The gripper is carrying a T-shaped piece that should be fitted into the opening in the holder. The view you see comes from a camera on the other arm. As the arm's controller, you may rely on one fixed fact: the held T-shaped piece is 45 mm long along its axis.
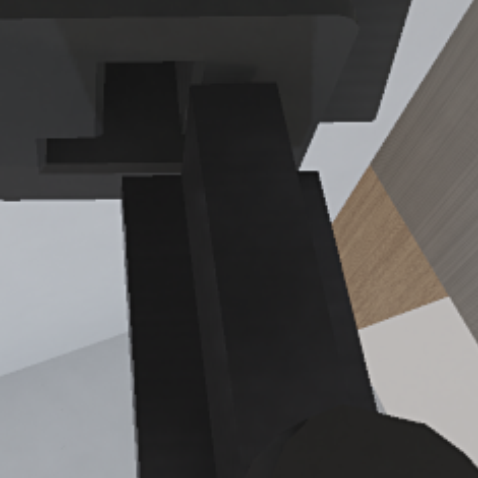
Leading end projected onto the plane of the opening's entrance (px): (220, 121)
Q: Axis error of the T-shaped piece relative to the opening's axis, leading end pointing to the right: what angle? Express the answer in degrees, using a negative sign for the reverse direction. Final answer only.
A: -1
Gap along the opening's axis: 2.8 mm
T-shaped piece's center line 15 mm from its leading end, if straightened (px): (244, 327)
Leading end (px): (223, 150)
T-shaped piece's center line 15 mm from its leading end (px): (249, 315)
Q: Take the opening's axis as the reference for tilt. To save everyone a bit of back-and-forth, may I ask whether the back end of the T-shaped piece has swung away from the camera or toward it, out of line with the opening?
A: Toward
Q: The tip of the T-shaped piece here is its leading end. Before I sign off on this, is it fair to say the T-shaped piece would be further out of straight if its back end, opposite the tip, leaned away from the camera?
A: No
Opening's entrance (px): (144, 122)
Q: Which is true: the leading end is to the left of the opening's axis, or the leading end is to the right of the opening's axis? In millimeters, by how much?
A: 6.5 mm right
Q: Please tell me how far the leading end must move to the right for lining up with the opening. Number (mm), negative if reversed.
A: -6.5
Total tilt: 9 degrees
